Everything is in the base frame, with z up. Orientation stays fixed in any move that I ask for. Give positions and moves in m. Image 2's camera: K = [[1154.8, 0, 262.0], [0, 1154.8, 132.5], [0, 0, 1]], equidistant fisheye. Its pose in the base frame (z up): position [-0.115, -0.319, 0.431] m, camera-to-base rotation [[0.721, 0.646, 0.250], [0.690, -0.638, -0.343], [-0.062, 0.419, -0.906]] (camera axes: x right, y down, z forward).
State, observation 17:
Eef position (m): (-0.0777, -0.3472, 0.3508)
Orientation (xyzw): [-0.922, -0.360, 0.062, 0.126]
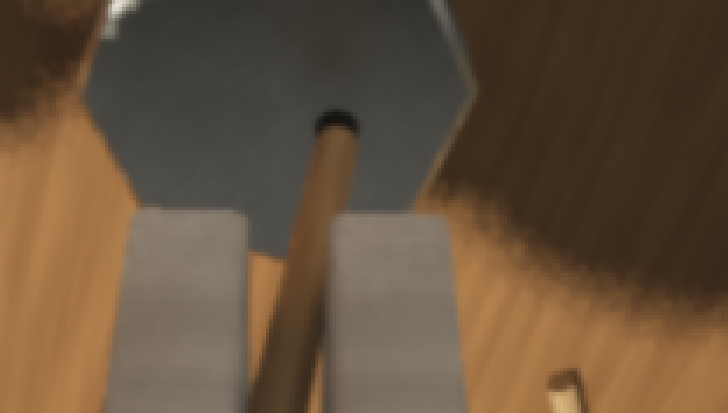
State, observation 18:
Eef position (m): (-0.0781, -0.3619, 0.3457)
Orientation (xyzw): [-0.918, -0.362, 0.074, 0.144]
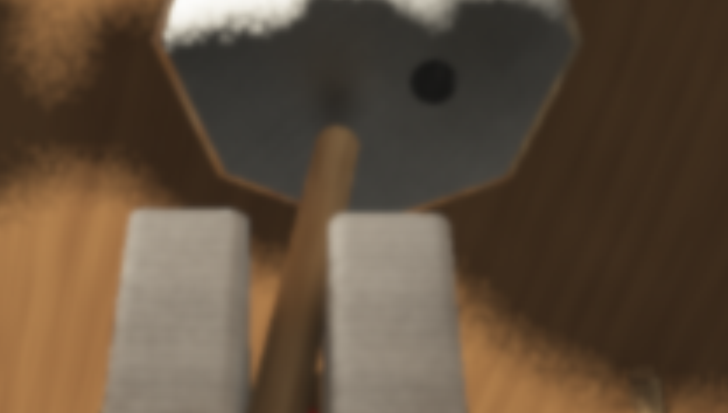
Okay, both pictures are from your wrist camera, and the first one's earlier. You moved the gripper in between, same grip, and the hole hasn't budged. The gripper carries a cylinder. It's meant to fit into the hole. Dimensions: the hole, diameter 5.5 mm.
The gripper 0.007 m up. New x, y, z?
(-0.0781, -0.3619, 0.3527)
